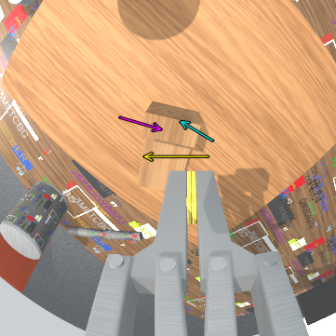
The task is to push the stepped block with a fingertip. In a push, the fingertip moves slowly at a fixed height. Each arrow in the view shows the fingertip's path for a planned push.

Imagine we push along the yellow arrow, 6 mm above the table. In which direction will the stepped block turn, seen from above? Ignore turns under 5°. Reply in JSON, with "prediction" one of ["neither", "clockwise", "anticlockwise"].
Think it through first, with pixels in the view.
The push goes from (208, 156) to (144, 156).
In the view, it goes mostly left.
The center of mass is at (168, 141).
The push's line passes below the center of mass.
Pushing left, below the center of mass, turns it clockwise.
Answer: {"prediction": "clockwise"}
